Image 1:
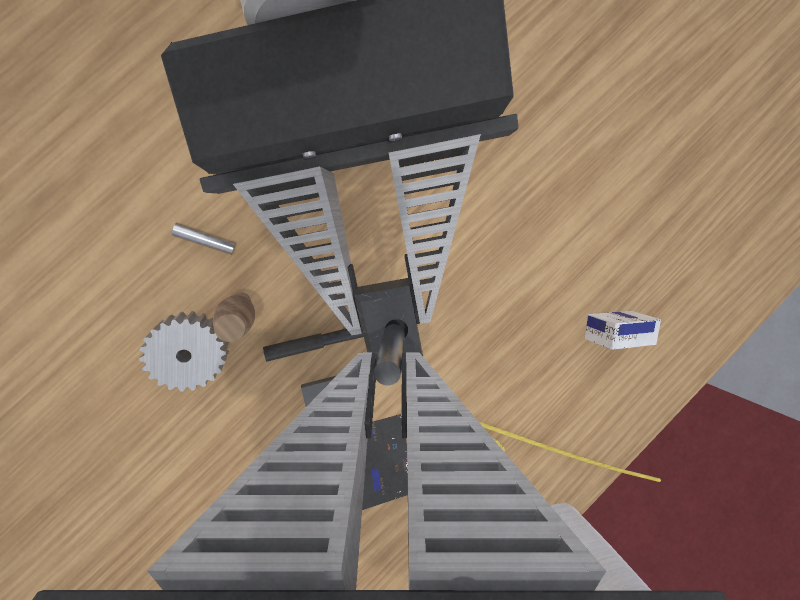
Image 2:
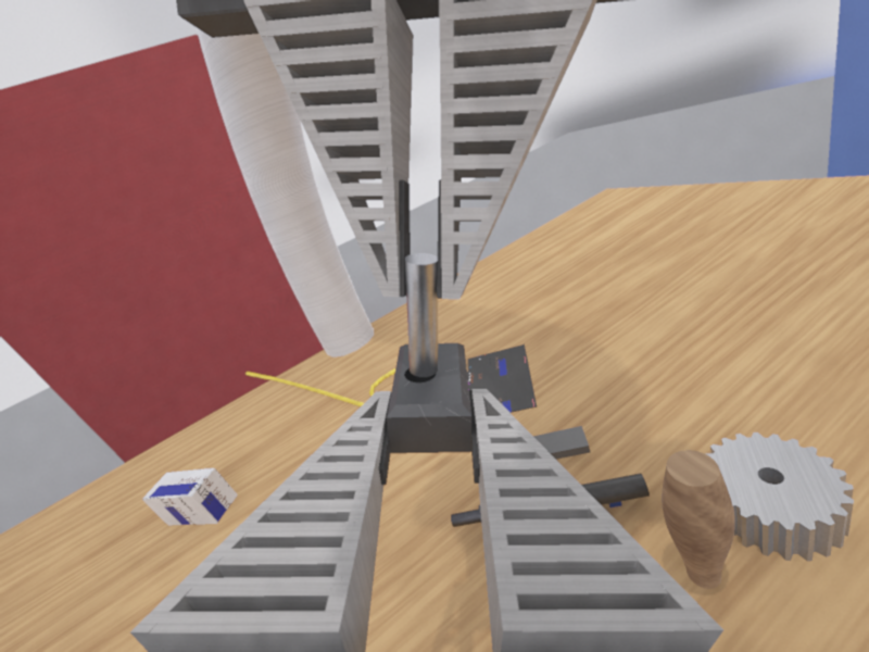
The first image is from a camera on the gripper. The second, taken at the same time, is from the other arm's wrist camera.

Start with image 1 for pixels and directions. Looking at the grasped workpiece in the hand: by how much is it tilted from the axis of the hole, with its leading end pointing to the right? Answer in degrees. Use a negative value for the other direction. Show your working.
Leading end at [394, 334]
30 mm back along its center line: [388, 364]
If it were straight, that would be at [392, 367]
The difference has a component of 3.6 px to the left
At about 2.85 px/mm, that's 3.6 / 2.85 = 1.3 mm
Its tail end leans asin(1.3 / 30) = 2° that way, so its leading end points to the right
So: 2
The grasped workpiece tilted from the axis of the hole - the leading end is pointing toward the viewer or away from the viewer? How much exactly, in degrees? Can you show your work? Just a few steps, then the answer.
Leading end at [394, 334]
30 mm back along its center line: [388, 364]
If it were straight, that would be at [392, 367]
The difference has a component of 2.6 px toward the viewer
At about 2.55 px/mm, that's 2.6 / 2.55 = 1.0 mm
Its tail end leans asin(1.0 / 30) = 2° that way, so its leading end points away from the viewer
So: 2° away
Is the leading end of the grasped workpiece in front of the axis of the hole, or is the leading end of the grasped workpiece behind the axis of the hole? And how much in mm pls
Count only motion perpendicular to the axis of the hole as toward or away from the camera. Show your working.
Image 1: leading end at [394, 334], hole at [396, 330]
Image 2: leading end at [423, 368], hole at [420, 373]
Let g be the gap along the axis, d the offset away from image 1's camera, and s the offset to the right in image 1
s ≈ -0.9 mm
In image 1 it looks 1.7 mm out along the axis: 0.38 g + 0.92 d + 0.01 s = 1.7
In image 2 it looks 1.5 mm out along the axis: 0.83 g + 0.53 d + 0.17 s = 1.5
Solving: g = 1.1 mm, d = 1.4 mm
So: 1.4 mm behind
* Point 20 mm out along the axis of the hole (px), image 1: [395, 350]
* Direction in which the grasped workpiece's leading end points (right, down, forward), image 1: [0.05, -0.27, 0.96]
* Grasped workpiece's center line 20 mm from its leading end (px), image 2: [422, 312]
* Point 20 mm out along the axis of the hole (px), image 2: [416, 316]
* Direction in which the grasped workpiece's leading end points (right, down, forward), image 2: [0.00, 0.87, 0.49]
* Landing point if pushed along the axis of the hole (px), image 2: [424, 371]
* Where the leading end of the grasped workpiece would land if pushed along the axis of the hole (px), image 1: [394, 333]
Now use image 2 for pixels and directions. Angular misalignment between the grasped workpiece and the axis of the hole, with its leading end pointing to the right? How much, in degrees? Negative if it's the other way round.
-2
